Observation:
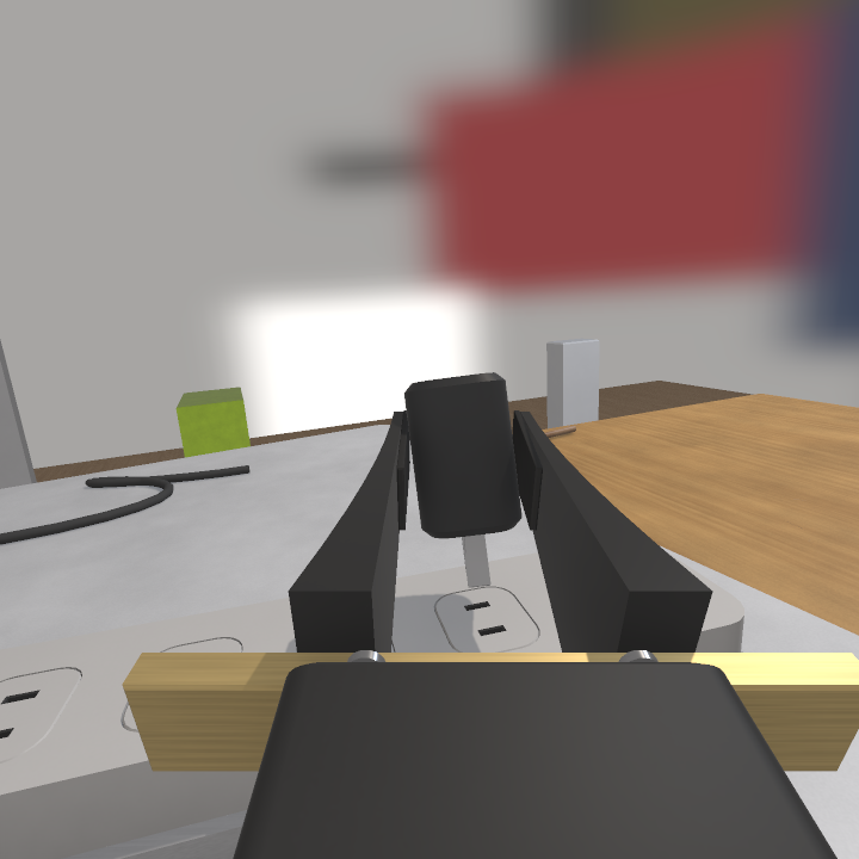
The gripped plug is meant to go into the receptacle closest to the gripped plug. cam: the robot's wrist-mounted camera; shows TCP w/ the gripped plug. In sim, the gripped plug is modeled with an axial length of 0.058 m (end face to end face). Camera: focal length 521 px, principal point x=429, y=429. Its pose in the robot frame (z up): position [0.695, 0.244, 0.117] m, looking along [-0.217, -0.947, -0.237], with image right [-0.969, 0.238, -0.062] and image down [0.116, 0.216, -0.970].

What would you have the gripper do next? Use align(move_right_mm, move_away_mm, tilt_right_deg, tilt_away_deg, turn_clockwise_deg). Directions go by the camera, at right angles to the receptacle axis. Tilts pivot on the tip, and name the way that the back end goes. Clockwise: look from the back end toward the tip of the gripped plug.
align(1.3, -1.7, 5, -11, -14)
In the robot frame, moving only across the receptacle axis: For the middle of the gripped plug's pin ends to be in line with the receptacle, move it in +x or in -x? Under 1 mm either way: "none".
none
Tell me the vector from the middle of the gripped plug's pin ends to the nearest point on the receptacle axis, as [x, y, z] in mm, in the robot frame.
[-0.7, 2.1, 0.0]
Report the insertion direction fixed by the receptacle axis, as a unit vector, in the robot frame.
[0.00, 0.00, -1.00]
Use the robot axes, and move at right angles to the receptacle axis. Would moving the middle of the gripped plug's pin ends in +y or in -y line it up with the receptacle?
+y
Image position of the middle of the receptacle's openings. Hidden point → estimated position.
x=484, y=617
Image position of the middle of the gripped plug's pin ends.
x=478, y=578
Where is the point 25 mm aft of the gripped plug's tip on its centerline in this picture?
x=467, y=493
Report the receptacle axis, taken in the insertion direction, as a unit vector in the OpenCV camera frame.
[0.06, 0.97, 0.24]
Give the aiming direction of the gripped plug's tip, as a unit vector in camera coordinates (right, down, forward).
[0.13, 0.99, 0.03]
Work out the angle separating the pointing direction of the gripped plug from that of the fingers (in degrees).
113 degrees
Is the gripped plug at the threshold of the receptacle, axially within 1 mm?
no
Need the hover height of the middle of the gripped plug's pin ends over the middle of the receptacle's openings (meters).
0.012 m
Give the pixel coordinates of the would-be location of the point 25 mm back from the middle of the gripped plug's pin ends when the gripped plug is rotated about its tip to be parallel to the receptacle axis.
x=474, y=497
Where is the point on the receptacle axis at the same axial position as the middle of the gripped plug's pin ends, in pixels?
x=482, y=581
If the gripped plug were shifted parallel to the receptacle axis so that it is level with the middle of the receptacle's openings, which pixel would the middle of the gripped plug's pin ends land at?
x=479, y=614
